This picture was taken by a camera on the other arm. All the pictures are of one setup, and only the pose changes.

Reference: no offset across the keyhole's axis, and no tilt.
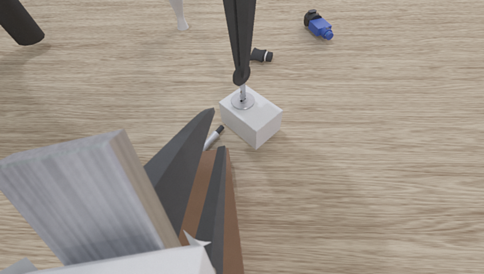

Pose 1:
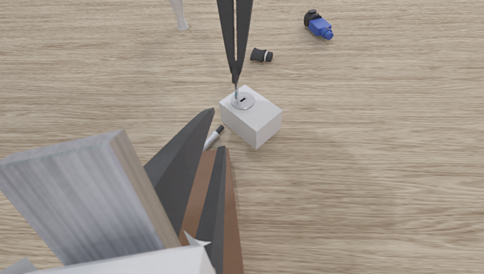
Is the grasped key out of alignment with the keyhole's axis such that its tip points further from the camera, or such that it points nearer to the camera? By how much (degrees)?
Nearer, 6 degrees
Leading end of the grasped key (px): (236, 98)
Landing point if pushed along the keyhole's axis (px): (236, 100)

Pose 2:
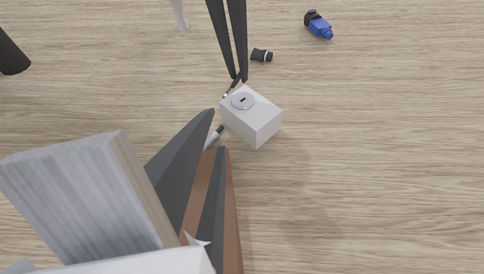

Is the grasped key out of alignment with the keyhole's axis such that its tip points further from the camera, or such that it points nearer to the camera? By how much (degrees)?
Further, 8 degrees

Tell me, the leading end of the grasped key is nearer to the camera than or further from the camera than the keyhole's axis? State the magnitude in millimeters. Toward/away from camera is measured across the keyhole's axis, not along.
Further, 5.7 mm
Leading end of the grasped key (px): (222, 97)
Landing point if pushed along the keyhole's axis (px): (222, 98)

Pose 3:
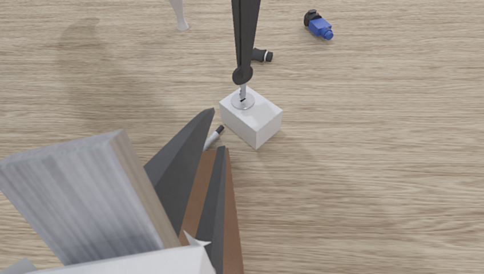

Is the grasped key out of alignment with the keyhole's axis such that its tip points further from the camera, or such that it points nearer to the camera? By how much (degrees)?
Further, 4 degrees

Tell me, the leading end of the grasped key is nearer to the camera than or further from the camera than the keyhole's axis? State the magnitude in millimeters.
Nearer, 2.0 mm
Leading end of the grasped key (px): (242, 98)
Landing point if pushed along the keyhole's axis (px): (242, 101)

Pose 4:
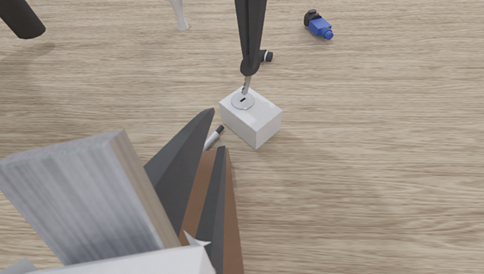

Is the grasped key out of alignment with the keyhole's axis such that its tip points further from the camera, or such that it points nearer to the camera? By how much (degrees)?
Nearer, 10 degrees

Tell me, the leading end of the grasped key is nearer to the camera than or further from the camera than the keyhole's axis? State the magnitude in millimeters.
Nearer, 4.8 mm
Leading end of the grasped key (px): (243, 94)
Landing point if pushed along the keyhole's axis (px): (244, 102)
